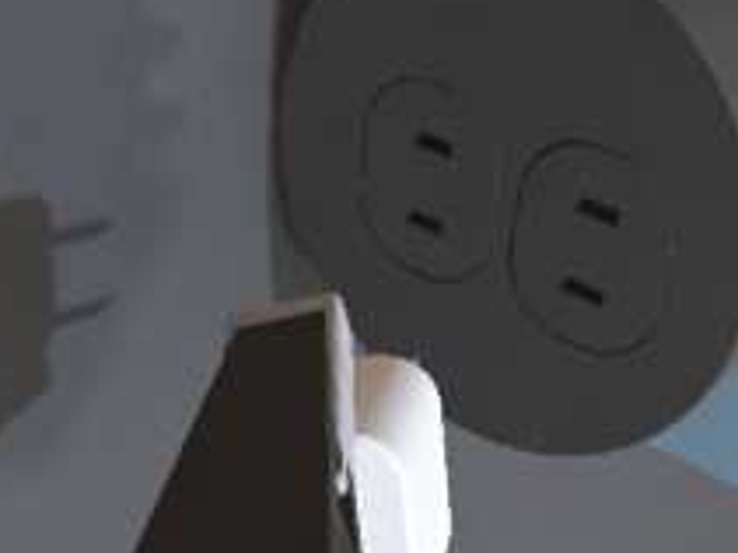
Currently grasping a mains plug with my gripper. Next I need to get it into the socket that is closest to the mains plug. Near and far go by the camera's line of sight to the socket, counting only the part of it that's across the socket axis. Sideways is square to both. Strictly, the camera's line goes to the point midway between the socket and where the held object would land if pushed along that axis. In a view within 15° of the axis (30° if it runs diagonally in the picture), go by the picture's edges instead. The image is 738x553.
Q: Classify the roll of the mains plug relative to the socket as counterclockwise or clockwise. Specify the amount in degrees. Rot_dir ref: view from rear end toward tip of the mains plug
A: 15° counterclockwise
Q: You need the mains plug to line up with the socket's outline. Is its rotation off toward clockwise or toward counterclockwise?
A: It's off toward counterclockwise.
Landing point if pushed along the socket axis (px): (583,275)
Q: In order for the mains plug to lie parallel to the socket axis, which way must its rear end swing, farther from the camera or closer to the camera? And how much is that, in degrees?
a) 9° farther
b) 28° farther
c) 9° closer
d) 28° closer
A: b
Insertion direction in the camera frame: [0.63, -0.45, 0.63]
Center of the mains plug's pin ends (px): (396,407)
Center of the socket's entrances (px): (588,251)
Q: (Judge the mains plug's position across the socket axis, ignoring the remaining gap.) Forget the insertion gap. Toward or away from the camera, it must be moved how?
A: Toward the camera
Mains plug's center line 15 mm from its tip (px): (375,458)
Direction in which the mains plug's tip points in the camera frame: [0.19, -0.40, 0.90]
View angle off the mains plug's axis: 24°
